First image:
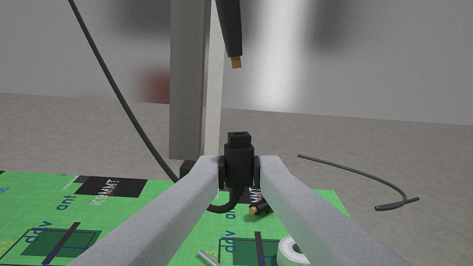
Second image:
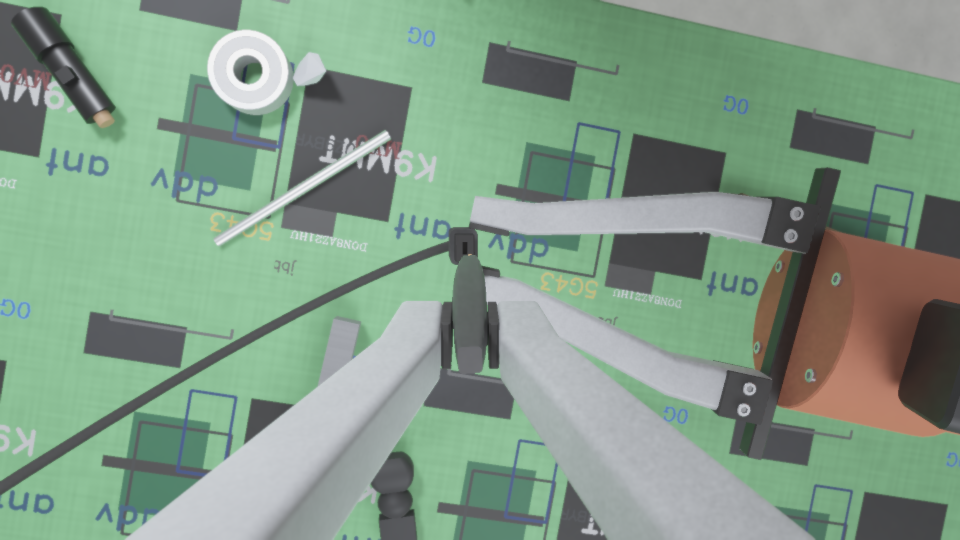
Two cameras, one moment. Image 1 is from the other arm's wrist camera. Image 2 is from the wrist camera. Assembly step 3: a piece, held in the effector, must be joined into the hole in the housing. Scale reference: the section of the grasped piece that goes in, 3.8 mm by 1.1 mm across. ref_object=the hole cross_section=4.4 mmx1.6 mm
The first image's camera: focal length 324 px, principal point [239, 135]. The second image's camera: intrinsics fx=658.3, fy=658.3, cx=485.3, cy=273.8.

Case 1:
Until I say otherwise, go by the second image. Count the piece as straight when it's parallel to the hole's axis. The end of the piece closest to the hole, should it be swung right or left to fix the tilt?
It should be swung left.
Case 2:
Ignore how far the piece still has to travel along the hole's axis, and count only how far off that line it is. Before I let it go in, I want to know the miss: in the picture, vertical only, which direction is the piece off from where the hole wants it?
Down
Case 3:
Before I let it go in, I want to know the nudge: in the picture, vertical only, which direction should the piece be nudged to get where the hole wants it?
Up
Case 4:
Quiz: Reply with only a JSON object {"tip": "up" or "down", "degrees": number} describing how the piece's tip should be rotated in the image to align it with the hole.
{"tip": "down", "degrees": 8}
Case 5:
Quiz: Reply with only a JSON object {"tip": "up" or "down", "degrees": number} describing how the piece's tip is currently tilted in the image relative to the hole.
{"tip": "up", "degrees": 8}
